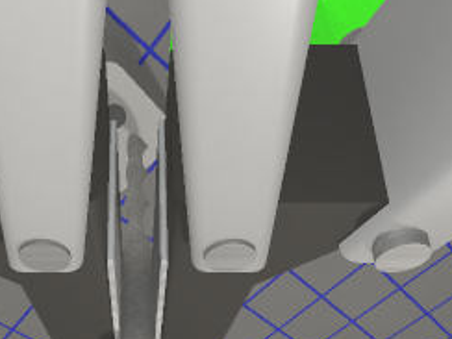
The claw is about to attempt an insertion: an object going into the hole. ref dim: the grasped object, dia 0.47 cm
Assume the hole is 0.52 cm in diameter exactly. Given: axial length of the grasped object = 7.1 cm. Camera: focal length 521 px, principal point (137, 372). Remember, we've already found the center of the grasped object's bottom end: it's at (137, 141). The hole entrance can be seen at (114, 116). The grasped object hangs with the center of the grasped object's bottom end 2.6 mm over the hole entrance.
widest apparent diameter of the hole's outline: 25 px
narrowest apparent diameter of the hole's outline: 24 px
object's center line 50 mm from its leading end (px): (137, 284)
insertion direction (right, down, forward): [-0.06, -0.73, 0.68]
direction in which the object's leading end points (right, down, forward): [0.00, -0.75, 0.67]
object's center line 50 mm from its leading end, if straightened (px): (157, 277)
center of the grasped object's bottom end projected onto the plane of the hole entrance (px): (136, 136)
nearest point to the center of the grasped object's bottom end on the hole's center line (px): (114, 121)
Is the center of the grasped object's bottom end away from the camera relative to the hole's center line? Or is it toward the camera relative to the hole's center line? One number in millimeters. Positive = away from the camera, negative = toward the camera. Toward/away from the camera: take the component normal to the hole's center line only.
4.8
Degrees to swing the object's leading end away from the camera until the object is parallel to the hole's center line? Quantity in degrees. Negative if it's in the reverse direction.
1
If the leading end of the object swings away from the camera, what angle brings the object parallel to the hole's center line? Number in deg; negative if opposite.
1
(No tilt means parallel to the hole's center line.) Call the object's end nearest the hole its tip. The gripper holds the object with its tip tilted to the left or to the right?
The tip is tilted to the right.
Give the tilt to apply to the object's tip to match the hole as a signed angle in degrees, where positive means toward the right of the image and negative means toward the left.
-4°
